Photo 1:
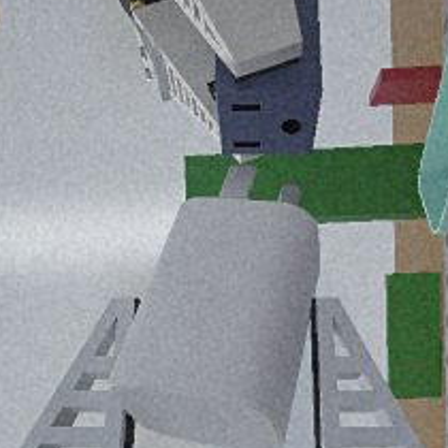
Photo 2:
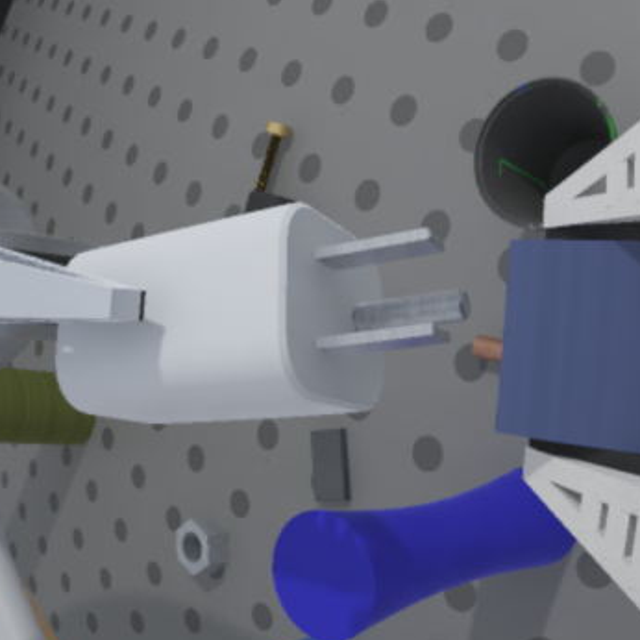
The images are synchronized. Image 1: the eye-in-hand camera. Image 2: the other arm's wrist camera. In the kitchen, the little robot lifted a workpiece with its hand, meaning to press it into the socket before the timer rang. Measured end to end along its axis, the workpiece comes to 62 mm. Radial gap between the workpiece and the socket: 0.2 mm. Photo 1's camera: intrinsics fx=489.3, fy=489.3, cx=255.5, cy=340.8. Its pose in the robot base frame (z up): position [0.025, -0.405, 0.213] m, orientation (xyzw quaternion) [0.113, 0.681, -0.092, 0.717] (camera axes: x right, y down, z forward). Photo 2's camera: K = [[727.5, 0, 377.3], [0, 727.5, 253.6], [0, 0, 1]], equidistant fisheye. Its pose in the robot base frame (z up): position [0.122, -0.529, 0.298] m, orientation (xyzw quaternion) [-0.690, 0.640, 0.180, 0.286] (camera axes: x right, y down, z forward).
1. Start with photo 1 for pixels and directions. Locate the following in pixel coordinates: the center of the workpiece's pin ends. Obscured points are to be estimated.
[267, 188]
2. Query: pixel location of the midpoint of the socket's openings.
[267, 126]
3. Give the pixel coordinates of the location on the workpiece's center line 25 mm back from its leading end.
[243, 268]
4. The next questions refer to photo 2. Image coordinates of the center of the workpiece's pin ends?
[453, 294]
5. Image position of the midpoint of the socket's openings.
[545, 337]
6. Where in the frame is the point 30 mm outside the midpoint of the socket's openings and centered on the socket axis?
[360, 320]
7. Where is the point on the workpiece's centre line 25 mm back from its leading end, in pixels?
[296, 317]
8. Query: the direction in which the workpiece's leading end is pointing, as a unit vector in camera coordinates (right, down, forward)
[0.91, -0.16, -0.39]
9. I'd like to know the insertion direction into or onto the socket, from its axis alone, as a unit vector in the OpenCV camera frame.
[0.79, 0.02, -0.61]
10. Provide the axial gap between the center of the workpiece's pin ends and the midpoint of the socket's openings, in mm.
14.2 mm
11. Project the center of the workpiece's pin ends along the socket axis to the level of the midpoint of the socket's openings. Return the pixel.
[548, 299]
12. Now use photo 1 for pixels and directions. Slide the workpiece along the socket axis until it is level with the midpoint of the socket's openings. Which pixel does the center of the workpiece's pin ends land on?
[267, 140]
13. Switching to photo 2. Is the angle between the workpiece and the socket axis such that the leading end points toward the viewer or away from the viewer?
away
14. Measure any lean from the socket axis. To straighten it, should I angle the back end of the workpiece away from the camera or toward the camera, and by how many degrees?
Away from the camera, 13 degrees
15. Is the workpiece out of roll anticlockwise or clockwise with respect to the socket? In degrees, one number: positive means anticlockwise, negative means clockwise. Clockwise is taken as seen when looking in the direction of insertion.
9
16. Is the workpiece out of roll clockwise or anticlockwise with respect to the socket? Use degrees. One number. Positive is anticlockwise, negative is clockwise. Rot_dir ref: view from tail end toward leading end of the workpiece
9
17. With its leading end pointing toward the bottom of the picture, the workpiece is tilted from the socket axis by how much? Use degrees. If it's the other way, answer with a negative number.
-12
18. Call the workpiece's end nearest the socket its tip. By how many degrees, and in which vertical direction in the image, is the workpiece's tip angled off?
12° up
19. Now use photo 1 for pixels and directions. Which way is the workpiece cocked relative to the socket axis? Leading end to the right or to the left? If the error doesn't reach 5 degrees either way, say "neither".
right
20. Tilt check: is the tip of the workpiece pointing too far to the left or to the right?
right
